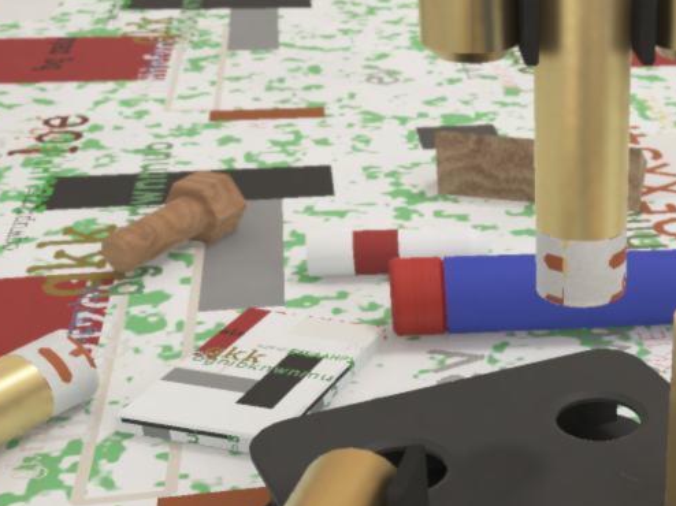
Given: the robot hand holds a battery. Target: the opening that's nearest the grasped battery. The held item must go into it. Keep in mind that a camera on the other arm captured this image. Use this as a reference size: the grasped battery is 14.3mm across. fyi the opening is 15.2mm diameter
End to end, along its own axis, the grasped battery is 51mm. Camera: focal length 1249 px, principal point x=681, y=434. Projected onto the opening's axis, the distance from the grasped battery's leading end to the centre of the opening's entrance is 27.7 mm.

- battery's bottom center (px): x=580, y=290

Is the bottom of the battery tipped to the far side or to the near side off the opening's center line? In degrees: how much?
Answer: 0 degrees
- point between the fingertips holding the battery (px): x=581, y=49
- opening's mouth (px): x=598, y=414

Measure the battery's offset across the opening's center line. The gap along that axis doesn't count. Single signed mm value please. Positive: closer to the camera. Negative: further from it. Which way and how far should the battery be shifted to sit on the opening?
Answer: -8

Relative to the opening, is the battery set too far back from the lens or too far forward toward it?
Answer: Too far forward toward the lens, 8 mm.
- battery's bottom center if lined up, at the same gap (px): x=600, y=271
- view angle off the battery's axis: 65 degrees
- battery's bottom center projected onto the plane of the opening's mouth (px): x=580, y=436
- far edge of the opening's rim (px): x=598, y=394
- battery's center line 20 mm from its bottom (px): x=581, y=170
